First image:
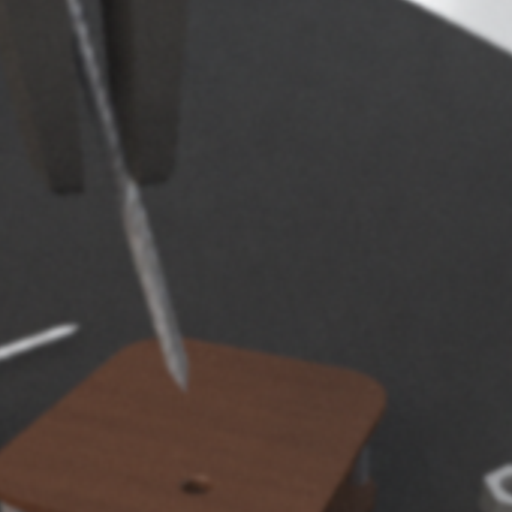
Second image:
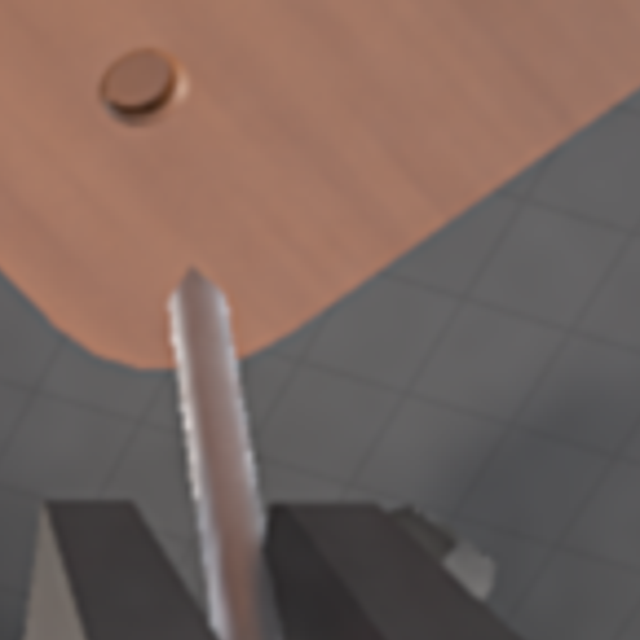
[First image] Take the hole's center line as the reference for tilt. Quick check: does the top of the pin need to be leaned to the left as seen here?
No.
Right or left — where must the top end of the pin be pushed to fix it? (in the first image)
It must be pushed to the right.
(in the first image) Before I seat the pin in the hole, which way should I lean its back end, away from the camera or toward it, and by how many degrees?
Away from the camera, by 4 degrees.
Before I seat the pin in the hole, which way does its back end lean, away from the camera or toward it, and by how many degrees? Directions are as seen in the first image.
Toward the camera, by 4 degrees.
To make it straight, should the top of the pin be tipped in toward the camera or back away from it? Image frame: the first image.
It should be tipped 4 degrees back away from the camera.
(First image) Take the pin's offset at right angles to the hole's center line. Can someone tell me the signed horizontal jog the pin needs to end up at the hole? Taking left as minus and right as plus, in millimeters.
+1 mm
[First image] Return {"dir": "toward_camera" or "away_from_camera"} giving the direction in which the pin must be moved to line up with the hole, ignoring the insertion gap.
{"dir": "away_from_camera"}
